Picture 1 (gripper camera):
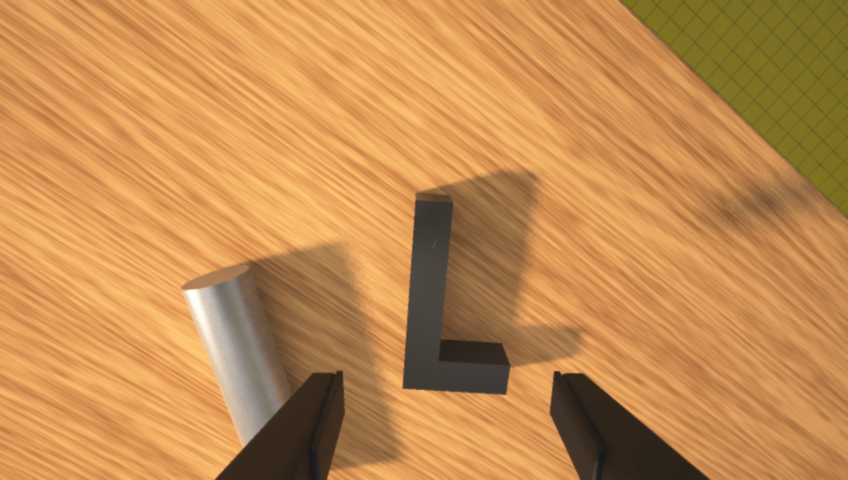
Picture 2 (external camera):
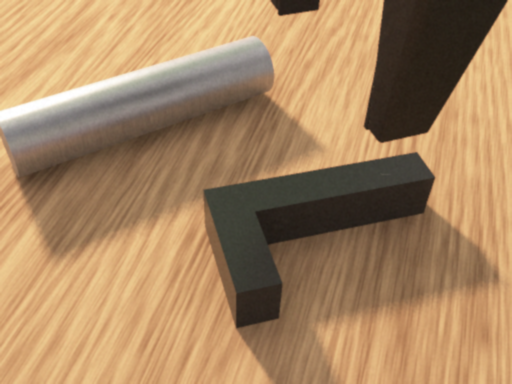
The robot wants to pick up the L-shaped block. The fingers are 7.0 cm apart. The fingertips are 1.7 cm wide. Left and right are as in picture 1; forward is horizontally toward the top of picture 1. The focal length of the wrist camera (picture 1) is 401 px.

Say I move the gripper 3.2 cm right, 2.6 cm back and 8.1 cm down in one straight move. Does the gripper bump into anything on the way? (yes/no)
yes

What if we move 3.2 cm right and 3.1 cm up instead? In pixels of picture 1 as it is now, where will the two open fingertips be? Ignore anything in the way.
(443, 463) and (706, 463)

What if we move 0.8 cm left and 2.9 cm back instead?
(324, 462) and (521, 462)
